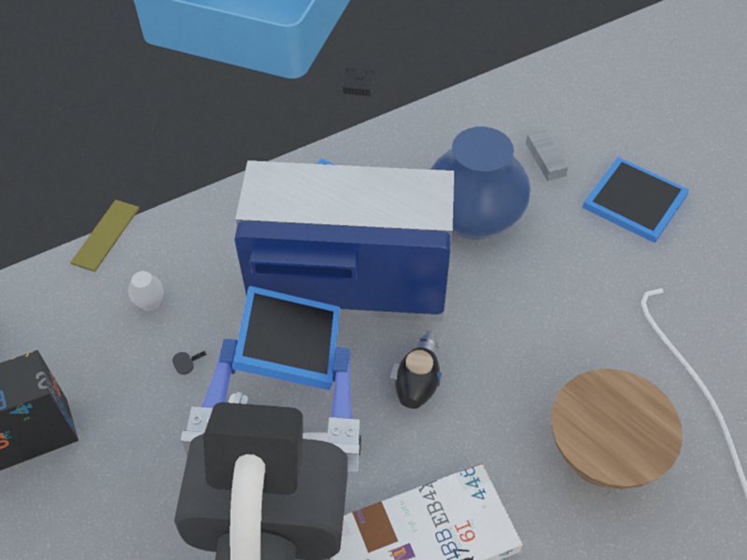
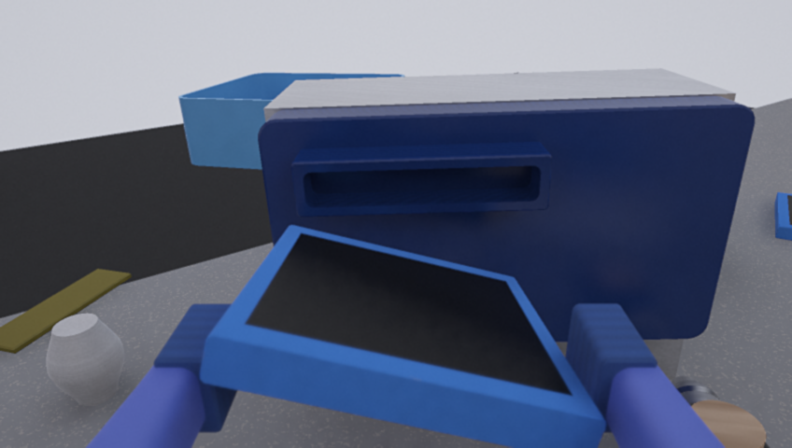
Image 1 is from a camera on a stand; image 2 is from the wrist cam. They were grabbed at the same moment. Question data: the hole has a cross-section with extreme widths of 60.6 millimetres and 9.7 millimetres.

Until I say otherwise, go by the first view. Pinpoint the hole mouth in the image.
(303, 271)

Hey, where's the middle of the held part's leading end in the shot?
(293, 300)

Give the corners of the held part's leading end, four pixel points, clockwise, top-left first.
(249, 285), (340, 306), (337, 314), (246, 293)

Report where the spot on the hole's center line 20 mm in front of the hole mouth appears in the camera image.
(299, 297)

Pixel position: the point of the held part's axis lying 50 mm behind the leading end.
(284, 361)

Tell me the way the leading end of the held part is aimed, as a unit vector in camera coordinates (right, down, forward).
[0.05, -0.71, 0.71]

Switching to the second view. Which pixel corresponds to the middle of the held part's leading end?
(400, 265)

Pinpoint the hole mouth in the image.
(421, 187)

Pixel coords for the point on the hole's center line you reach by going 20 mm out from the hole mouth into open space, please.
(424, 217)

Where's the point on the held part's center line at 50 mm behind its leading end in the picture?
(405, 363)

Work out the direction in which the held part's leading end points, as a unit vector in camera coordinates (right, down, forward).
[-0.02, -0.25, 0.97]

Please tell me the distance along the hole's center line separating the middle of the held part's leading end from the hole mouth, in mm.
11 mm

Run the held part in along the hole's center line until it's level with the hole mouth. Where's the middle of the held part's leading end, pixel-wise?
(401, 246)

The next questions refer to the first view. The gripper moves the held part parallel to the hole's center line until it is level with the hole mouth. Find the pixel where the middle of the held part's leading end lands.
(295, 286)

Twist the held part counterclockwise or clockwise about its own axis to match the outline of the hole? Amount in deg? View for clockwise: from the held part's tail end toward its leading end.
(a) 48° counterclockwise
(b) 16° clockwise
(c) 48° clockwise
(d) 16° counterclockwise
d

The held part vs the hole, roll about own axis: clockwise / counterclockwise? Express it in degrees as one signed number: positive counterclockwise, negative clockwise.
-16

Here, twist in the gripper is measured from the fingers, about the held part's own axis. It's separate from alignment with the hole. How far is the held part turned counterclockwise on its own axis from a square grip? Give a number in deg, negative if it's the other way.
-14

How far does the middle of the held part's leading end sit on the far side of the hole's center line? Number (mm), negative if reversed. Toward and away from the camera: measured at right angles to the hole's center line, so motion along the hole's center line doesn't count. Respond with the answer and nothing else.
18

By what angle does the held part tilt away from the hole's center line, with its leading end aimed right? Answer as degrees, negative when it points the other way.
0

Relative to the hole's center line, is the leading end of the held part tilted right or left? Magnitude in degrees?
0°

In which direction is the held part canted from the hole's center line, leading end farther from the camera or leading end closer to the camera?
farther

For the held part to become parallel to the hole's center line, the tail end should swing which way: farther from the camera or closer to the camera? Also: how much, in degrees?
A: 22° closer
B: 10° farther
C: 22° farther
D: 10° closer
B
